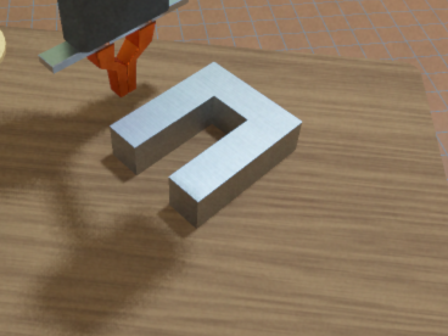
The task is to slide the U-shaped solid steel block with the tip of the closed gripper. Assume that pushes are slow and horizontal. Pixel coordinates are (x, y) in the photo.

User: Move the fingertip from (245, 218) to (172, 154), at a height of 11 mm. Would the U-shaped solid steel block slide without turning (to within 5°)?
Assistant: No
